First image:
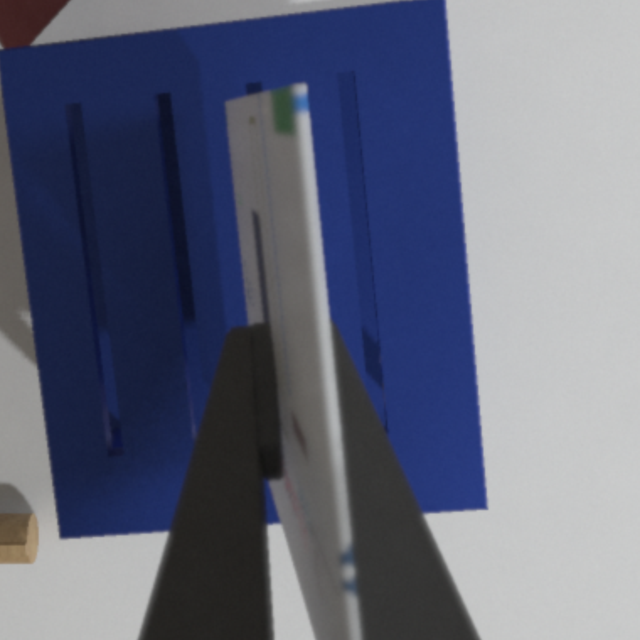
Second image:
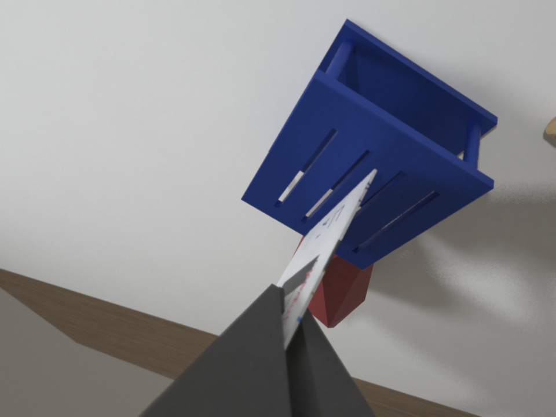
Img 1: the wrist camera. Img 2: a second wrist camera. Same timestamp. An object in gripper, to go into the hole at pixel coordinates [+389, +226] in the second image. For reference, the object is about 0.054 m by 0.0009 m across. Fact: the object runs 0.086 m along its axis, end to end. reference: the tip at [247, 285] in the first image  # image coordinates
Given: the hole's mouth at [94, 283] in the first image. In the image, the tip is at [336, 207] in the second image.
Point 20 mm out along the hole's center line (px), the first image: [69, 307]
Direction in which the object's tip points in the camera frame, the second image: [0.46, -0.67, 0.58]
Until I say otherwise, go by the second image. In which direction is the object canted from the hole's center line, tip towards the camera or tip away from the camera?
Away
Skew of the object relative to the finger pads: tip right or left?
Right
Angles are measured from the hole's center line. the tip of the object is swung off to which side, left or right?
right
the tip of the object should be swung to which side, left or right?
left
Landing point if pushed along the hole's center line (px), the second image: [341, 194]
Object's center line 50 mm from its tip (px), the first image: [283, 356]
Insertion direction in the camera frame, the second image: [0.36, -0.73, 0.58]
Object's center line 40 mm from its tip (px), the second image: [289, 290]
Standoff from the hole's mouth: 6.5 mm
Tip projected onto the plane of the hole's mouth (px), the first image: [249, 278]
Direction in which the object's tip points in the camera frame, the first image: [-0.02, -0.11, 0.99]
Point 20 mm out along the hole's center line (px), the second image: [379, 267]
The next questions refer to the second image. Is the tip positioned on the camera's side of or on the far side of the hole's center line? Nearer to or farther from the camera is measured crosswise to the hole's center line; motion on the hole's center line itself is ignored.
Camera's side
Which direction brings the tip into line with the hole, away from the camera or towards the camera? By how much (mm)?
Away, 10.3 mm
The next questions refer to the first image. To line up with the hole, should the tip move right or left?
Left
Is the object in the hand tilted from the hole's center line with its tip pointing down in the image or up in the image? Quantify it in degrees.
Down, 1°
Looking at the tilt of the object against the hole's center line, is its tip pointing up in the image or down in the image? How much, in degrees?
Down, 1°
